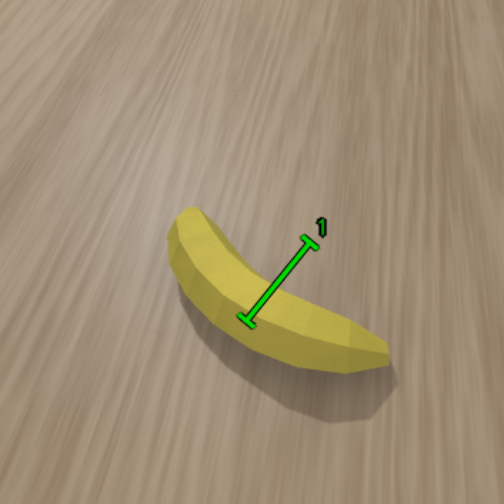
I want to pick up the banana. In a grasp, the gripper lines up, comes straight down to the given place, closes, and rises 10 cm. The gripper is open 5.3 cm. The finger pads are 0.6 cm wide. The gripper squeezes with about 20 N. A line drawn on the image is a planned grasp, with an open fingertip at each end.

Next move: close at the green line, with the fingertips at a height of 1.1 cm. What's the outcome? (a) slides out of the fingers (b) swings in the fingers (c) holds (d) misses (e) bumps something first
e
